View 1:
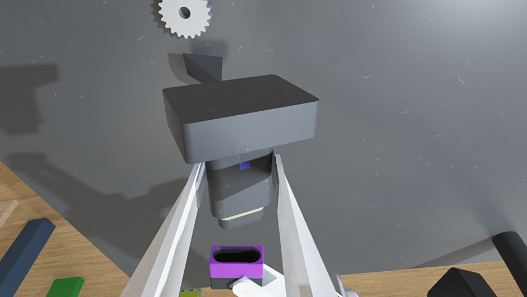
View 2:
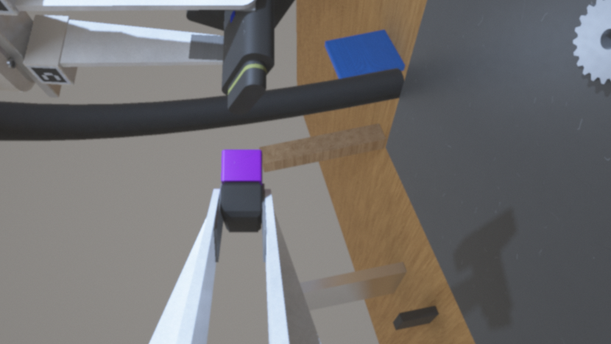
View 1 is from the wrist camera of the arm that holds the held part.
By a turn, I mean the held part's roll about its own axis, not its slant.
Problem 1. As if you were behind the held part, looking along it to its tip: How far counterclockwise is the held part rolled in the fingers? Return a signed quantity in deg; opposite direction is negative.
24
